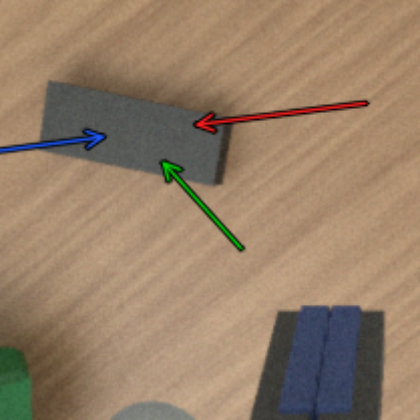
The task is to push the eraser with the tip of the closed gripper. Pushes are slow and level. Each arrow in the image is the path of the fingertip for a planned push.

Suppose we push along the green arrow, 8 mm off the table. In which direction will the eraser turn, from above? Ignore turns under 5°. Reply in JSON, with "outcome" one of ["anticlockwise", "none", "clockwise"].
{"outcome": "anticlockwise"}
